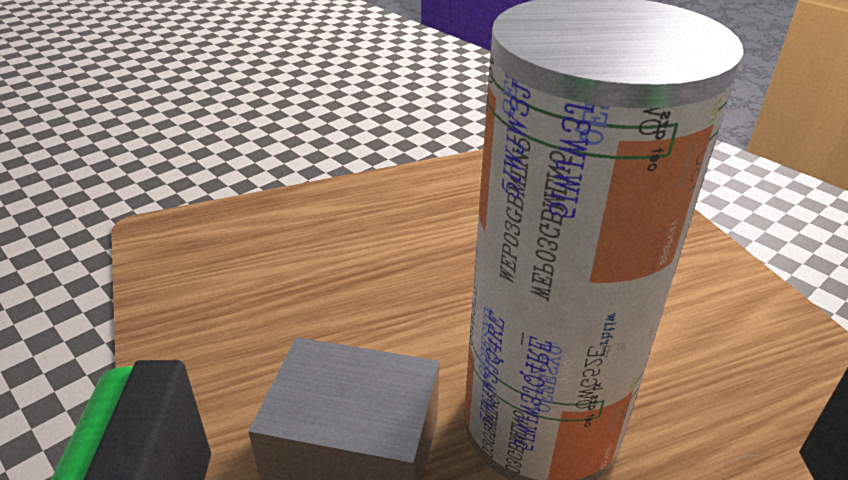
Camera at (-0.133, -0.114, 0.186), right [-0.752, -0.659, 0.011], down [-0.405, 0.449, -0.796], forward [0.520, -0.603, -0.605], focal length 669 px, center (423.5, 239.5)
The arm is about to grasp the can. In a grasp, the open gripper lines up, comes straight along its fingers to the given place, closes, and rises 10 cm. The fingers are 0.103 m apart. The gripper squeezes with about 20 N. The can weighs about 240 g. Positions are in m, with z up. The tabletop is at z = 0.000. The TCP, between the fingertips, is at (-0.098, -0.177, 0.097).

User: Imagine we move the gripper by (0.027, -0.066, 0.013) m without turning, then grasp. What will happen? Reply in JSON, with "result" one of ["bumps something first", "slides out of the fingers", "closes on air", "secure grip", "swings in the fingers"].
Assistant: {"result": "secure grip"}

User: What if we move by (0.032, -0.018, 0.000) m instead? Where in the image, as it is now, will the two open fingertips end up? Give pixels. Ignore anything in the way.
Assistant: (186, 272) and (684, 272)

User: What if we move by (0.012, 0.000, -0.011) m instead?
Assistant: (170, 411) and (730, 409)
